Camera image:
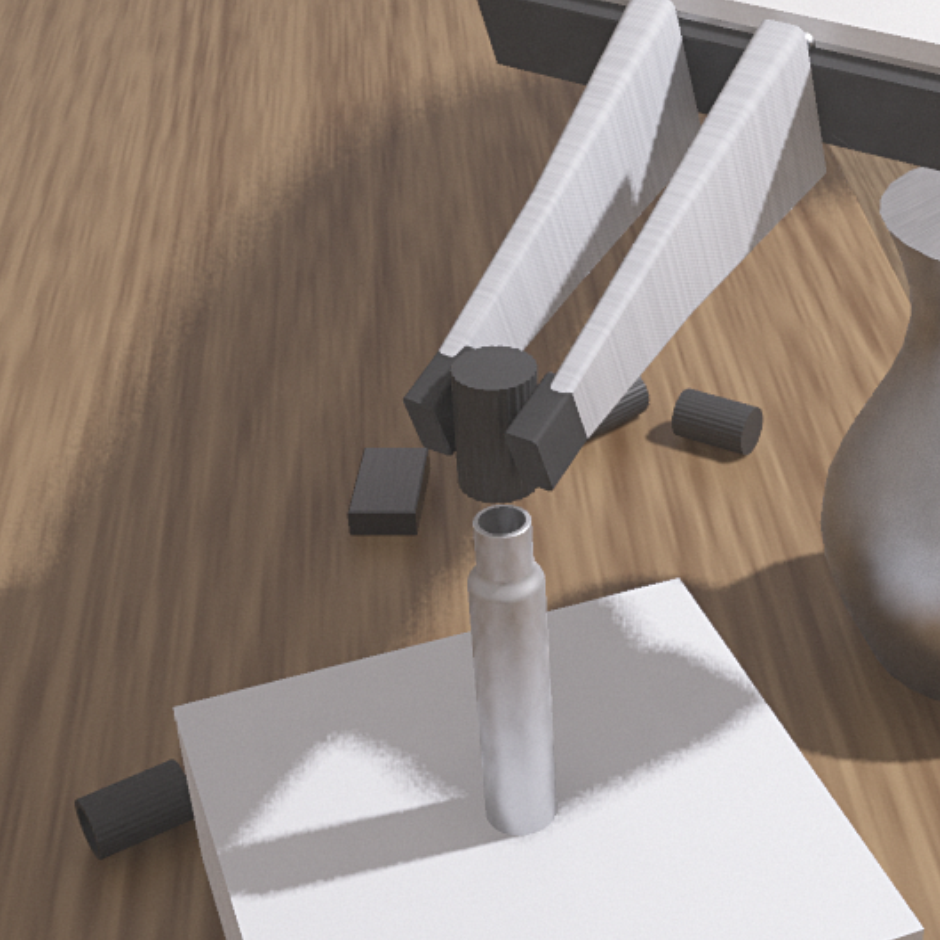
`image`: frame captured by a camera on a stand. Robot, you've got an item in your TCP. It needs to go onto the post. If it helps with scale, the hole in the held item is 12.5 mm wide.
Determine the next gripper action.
It's lined up and straight, so guide it straight on.
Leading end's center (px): [499, 479]
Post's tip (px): [501, 520]
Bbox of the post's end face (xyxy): [472, 503, 531, 537]
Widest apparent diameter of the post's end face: 58 px
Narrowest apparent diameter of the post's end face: 33 px
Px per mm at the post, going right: 4.9
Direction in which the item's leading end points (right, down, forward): [0.00, 0.83, 0.56]
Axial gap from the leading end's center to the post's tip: 9.8 mm
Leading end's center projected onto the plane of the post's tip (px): [502, 520]
